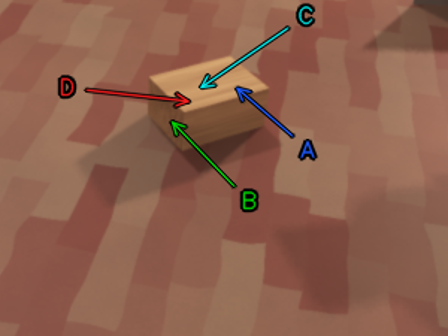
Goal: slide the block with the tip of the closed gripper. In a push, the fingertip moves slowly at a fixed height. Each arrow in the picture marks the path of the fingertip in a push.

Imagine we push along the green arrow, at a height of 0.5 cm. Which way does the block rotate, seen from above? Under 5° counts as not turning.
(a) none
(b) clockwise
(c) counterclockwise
b
